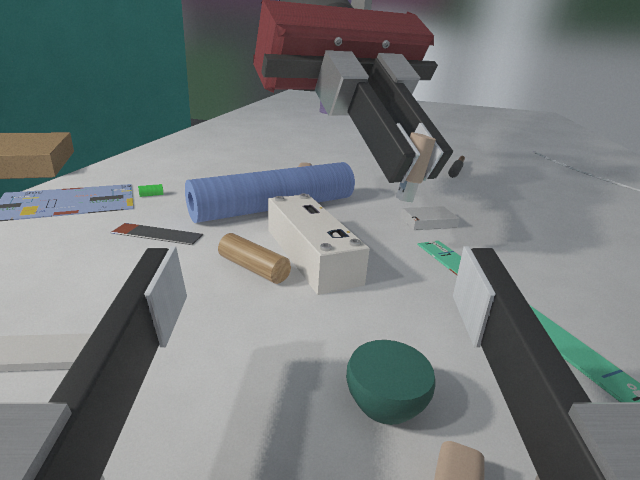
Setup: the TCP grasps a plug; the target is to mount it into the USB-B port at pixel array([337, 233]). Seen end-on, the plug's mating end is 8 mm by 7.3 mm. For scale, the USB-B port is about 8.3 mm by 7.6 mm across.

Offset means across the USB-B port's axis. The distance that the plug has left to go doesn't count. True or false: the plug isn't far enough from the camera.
False
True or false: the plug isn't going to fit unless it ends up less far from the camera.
True
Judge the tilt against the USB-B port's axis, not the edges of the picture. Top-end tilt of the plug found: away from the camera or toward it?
The top end is tilted 4° away from the camera.
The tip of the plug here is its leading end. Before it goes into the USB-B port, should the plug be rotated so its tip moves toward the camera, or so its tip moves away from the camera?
It should be rotated so its tip moves away from the camera.
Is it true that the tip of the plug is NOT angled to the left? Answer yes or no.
no
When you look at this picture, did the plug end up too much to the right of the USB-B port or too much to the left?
right
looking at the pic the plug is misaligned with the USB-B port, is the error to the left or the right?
to the right
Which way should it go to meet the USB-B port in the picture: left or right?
Left
